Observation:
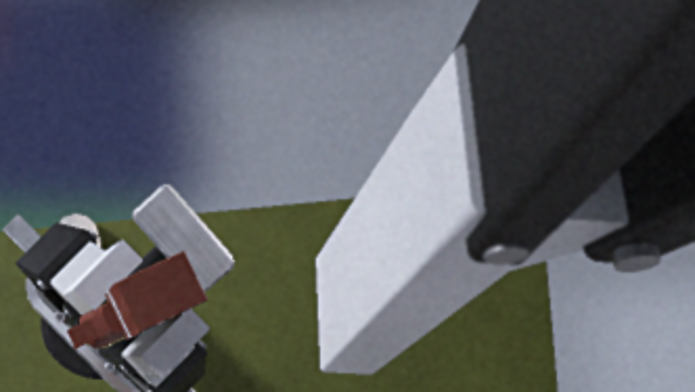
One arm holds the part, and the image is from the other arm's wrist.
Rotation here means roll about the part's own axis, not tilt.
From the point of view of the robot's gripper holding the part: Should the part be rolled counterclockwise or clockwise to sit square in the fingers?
clockwise
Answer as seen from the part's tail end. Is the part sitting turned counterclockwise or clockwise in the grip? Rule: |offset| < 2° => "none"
counterclockwise
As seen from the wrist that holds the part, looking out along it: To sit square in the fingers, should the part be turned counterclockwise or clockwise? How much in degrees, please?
clockwise, 20°
